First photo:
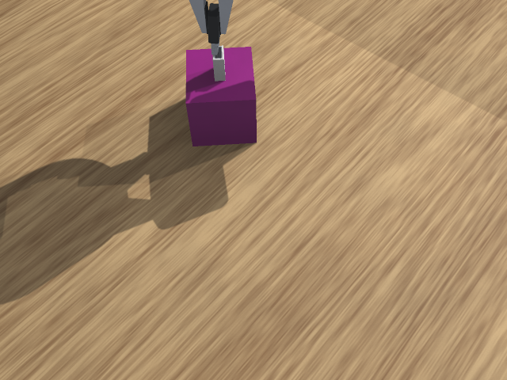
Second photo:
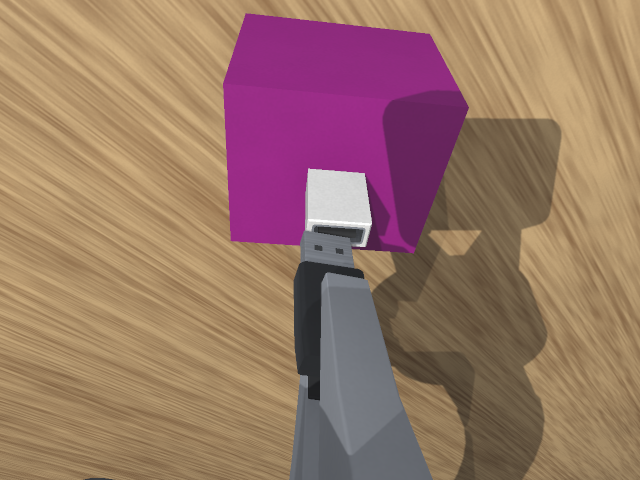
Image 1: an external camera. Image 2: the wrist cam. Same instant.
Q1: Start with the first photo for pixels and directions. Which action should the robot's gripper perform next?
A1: Tilt the held part's tail end 2° away from the viewer, pivoting on its tip. Twist it 9° anticlockwise, as seen from its tail end. Move the held part 2 mm to the right and 3 mm toward the viewer. Then push it straight in.
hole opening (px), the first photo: x=218, y=52
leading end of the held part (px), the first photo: x=215, y=49
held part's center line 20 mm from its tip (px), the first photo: x=214, y=28
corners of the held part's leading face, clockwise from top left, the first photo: x=213, y=43, x=219, y=44, x=217, y=55, x=211, y=54
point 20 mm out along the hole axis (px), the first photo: x=216, y=30
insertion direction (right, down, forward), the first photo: [0.01, 0.58, 0.81]
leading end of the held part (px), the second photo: x=325, y=240
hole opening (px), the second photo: x=337, y=234
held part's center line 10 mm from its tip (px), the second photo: x=327, y=269
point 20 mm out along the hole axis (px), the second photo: x=341, y=298
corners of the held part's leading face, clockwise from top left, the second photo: x=304, y=229, x=350, y=237, x=345, y=249, x=299, y=242
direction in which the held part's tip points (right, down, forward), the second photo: [-0.05, -0.68, 0.73]
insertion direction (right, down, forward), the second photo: [-0.01, -0.70, 0.71]
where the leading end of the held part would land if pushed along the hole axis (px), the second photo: x=325, y=238
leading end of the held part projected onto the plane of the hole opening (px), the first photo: x=215, y=49
